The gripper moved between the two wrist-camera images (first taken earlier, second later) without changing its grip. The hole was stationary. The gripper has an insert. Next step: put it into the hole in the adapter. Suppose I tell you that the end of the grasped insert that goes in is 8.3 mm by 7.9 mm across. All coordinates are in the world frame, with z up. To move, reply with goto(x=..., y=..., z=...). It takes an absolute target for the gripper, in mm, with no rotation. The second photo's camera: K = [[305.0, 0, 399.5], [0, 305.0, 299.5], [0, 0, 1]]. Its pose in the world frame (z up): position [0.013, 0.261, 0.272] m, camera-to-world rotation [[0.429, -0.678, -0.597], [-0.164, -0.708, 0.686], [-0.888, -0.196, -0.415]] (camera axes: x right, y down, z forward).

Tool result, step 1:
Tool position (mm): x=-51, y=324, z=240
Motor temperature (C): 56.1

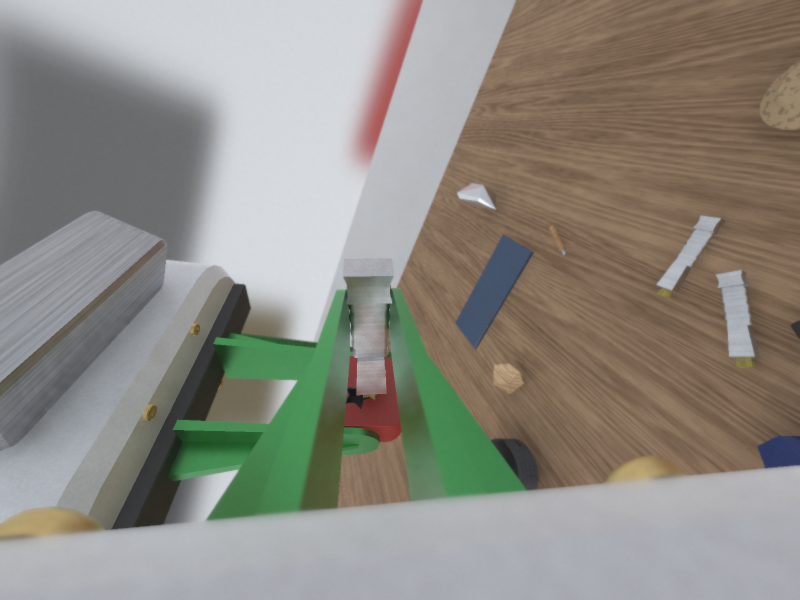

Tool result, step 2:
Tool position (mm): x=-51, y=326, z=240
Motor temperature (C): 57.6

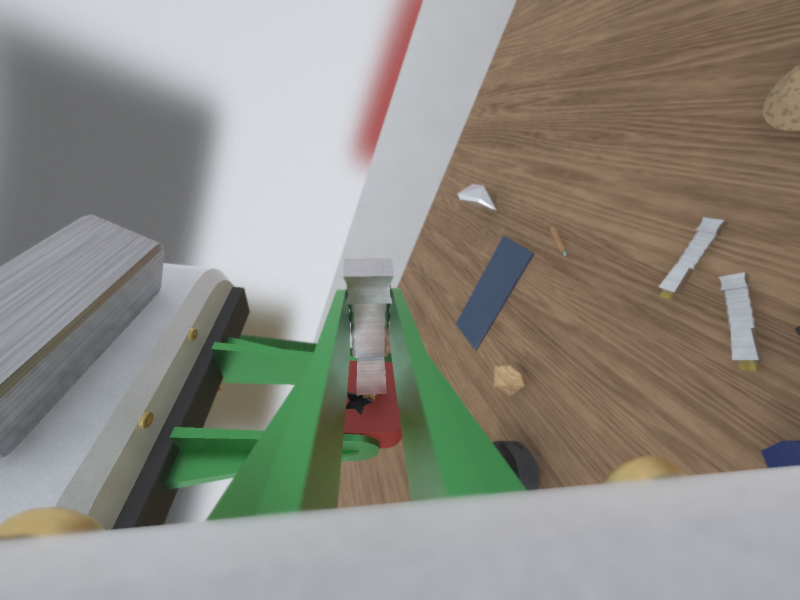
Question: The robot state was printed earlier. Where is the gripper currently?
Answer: x=-51, y=326, z=240
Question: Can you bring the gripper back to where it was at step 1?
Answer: goto(x=-51, y=324, z=240)
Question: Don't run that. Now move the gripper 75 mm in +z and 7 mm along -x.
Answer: goto(x=-58, y=326, z=315)
